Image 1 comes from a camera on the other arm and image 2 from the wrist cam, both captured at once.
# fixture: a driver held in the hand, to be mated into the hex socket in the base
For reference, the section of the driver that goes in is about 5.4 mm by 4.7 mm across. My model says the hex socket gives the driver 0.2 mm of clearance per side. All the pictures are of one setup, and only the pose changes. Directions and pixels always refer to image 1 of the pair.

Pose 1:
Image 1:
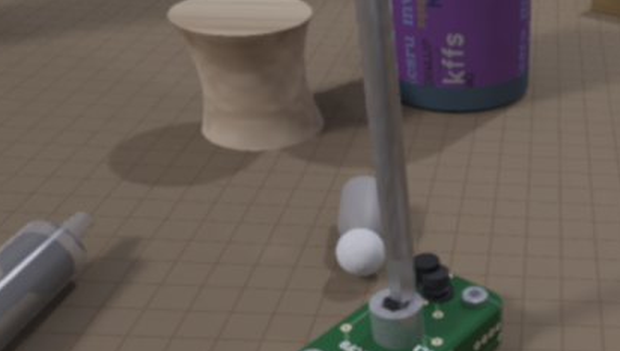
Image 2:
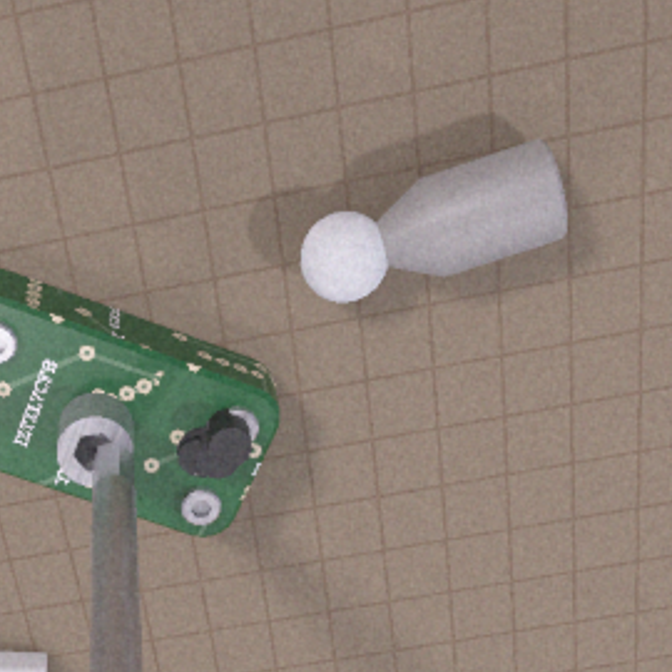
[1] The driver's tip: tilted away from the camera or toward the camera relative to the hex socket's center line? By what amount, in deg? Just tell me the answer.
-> Toward, 0.9°
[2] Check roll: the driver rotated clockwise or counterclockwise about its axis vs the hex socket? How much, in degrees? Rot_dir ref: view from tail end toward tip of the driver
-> Counterclockwise, 4.5°
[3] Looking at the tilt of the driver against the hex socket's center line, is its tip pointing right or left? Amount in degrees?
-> Right, 0.6°
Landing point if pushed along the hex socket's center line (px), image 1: (403, 296)

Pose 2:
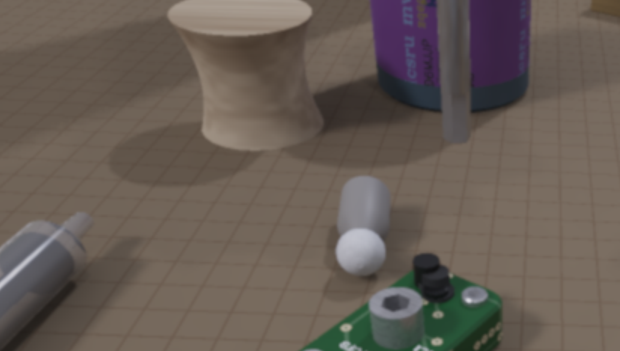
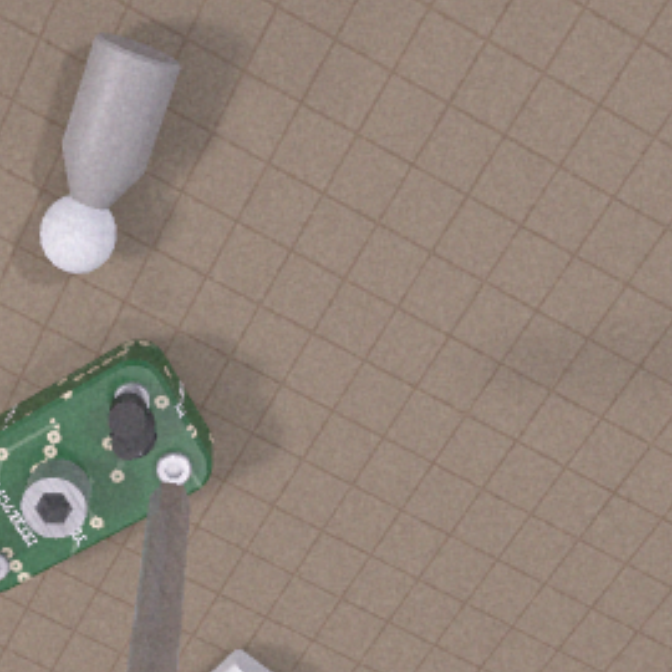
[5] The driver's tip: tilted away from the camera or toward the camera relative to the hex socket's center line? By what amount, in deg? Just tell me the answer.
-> 0.0°
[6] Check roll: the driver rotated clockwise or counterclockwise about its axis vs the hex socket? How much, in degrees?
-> Clockwise, 9.2°
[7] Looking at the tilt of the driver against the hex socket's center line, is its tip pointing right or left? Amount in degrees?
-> 0.0°
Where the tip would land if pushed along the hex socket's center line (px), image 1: (460, 248)

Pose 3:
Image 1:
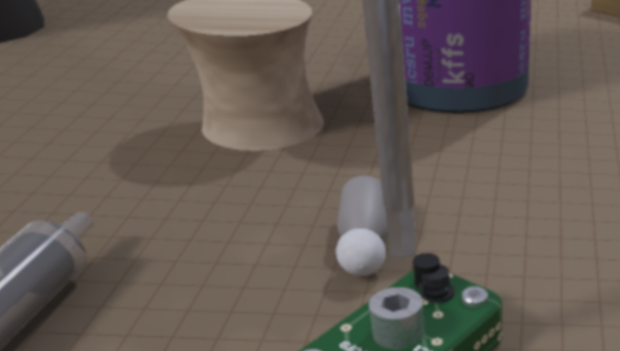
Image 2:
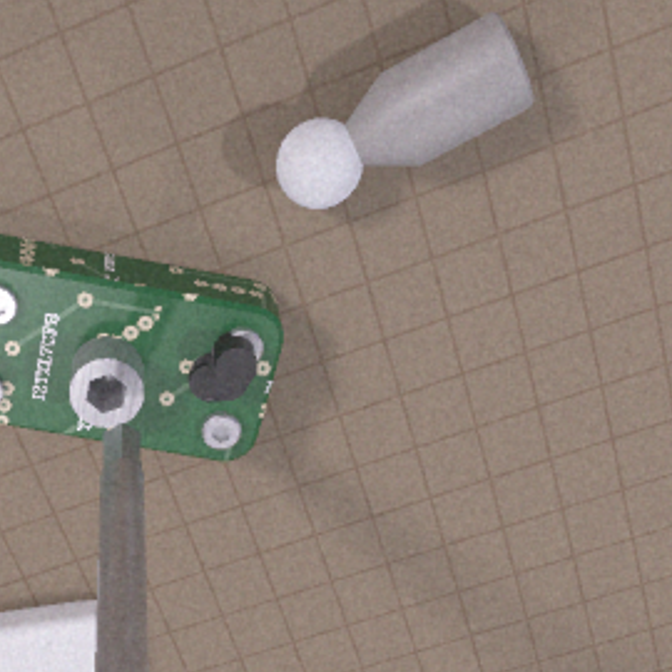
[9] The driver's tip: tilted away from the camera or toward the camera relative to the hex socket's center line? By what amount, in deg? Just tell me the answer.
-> 0.0°
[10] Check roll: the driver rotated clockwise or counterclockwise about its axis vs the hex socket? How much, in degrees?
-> Counterclockwise, 10.4°
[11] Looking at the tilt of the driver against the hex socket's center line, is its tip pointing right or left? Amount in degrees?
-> 0.0°
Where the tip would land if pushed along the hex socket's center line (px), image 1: (407, 298)
